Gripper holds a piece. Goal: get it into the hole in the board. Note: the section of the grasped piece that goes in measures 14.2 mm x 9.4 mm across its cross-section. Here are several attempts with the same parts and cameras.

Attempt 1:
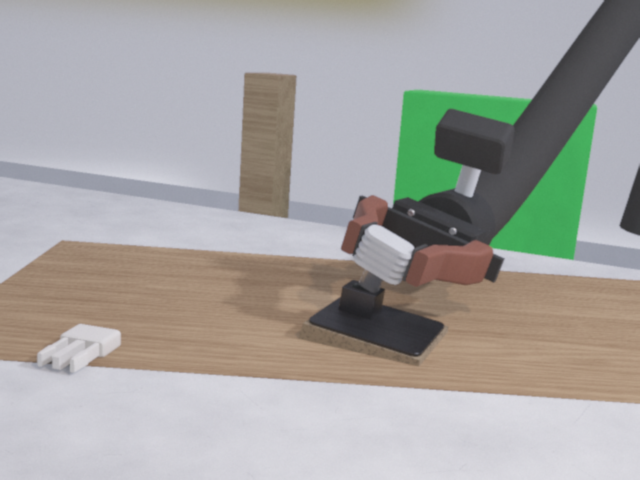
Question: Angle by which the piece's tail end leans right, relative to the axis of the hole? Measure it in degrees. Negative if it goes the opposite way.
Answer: 13

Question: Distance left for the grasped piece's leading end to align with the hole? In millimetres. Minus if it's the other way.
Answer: 3

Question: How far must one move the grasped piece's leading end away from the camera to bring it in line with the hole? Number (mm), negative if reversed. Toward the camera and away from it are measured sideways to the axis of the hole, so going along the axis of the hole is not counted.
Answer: 3

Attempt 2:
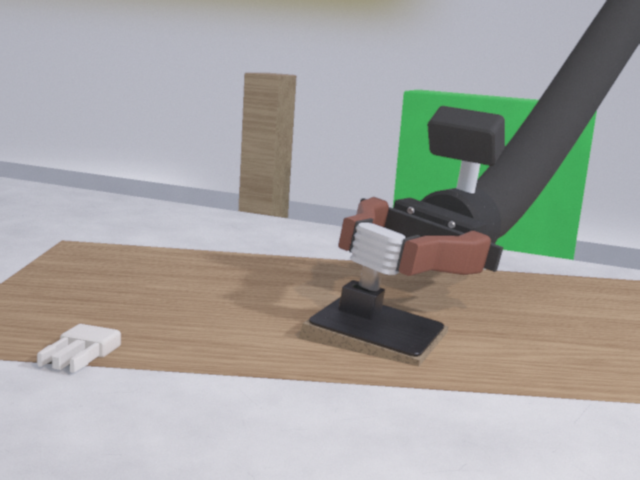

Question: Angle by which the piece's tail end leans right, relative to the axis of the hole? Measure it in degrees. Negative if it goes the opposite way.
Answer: 3

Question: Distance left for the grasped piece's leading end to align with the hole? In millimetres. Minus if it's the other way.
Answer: 3

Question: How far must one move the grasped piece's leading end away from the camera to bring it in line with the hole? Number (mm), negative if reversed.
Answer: 1

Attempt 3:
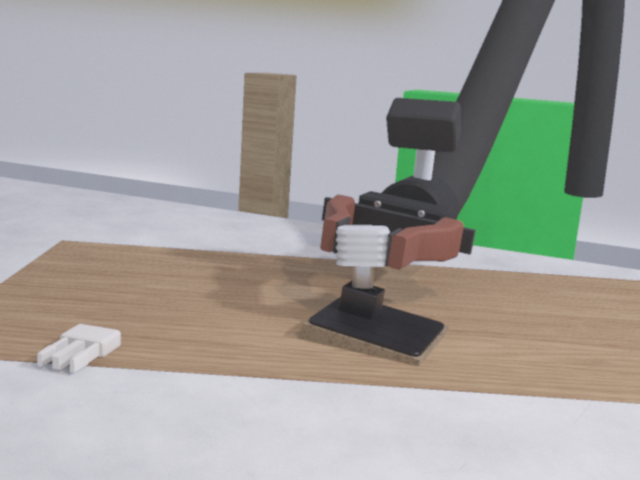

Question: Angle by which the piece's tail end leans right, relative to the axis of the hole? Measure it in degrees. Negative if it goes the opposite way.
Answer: -10

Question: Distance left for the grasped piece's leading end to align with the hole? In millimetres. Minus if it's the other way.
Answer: -1

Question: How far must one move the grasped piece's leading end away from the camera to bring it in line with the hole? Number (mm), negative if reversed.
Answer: 2

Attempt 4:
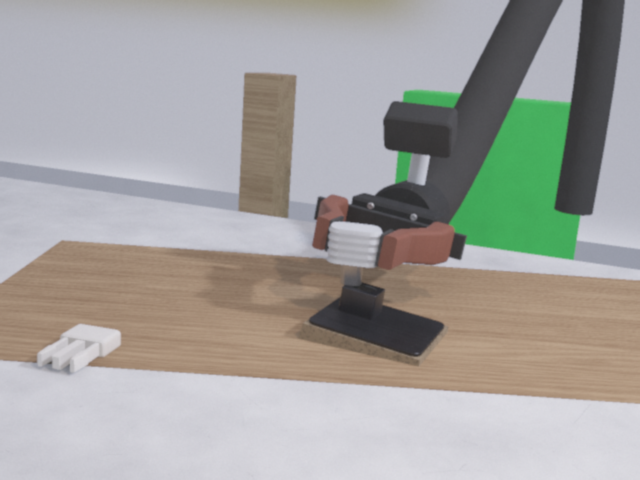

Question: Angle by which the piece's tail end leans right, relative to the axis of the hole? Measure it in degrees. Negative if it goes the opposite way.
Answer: -4

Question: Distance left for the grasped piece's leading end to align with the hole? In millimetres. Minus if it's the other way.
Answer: -9

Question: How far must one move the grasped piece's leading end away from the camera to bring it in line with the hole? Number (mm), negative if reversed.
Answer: -2

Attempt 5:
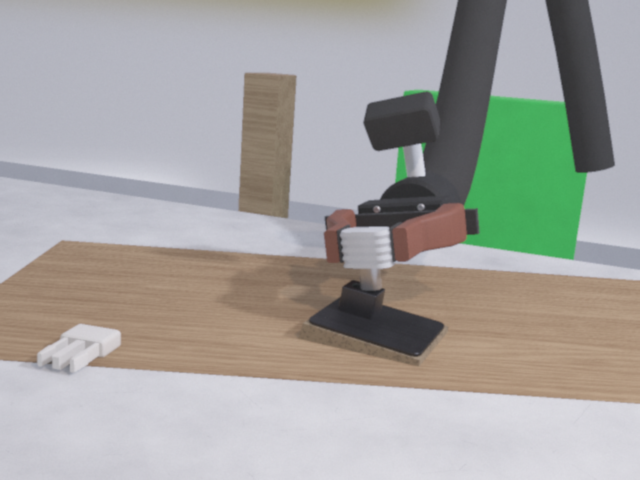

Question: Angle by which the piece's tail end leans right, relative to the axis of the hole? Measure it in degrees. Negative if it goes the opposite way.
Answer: -16

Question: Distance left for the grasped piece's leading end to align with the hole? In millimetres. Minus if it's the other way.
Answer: 5

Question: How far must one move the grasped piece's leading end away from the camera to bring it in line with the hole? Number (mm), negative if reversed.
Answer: 5

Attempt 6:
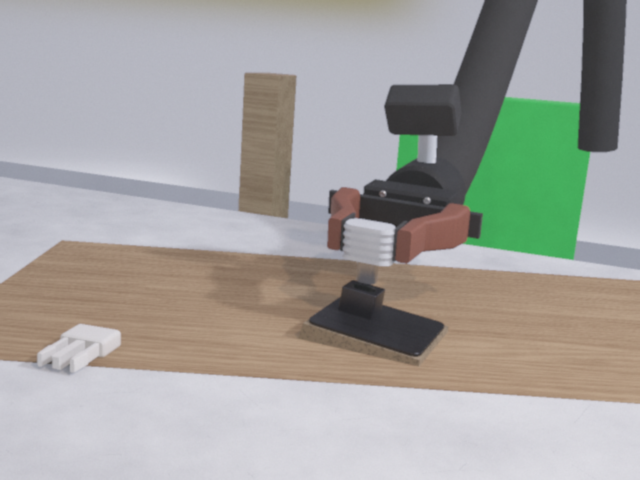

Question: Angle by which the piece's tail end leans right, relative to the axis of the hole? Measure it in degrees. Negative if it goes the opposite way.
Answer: -6

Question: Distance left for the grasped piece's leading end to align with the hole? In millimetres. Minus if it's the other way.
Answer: 1

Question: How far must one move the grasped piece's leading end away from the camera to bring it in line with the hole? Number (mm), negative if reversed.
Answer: -1

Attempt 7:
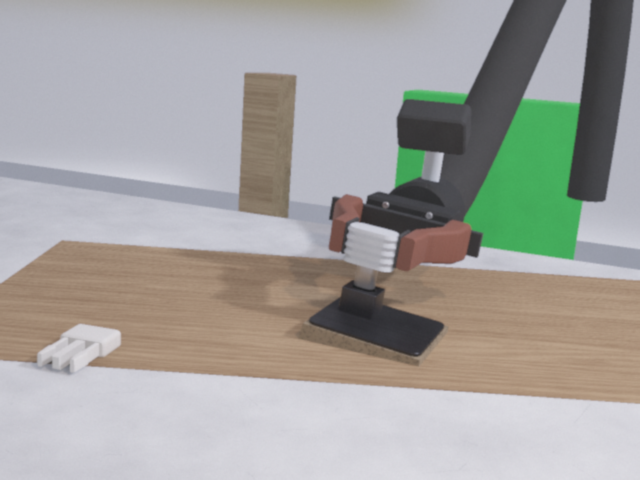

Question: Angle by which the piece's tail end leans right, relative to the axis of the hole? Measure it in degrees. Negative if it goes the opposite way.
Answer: 0

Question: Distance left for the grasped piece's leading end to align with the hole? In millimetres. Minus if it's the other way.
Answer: 0

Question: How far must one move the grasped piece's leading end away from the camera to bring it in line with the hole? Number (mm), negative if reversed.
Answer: 0

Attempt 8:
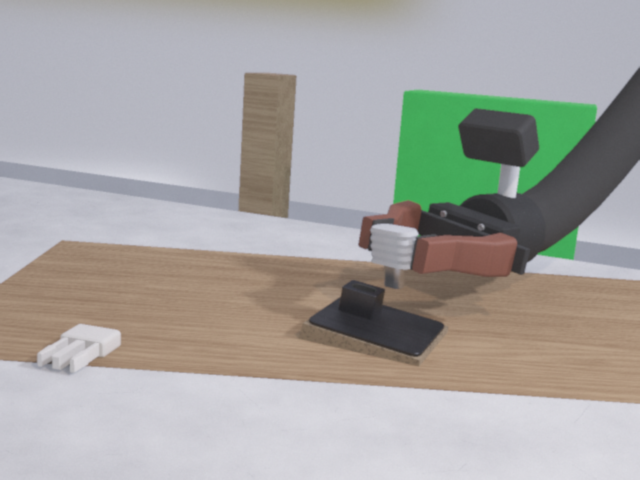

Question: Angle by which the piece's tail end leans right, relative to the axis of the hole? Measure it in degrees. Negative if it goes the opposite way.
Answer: -11

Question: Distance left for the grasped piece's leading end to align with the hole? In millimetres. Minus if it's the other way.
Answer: 20

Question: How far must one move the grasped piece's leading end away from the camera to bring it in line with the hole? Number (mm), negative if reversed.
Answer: -4
